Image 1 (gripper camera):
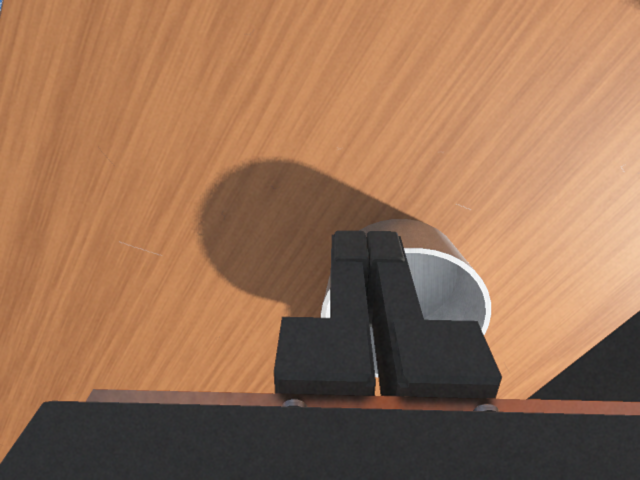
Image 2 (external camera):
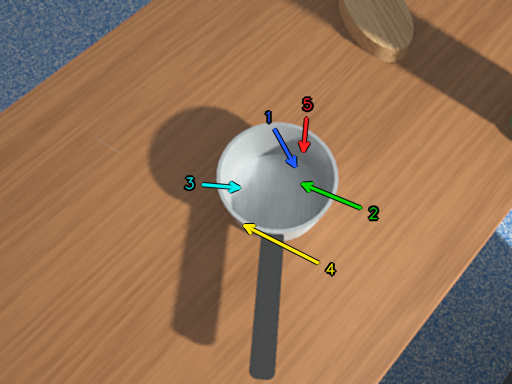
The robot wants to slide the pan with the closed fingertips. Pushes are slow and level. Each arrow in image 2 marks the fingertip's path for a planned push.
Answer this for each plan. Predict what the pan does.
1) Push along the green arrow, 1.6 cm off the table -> It slides, and turns counterclockwise by about 20° (seen from above).
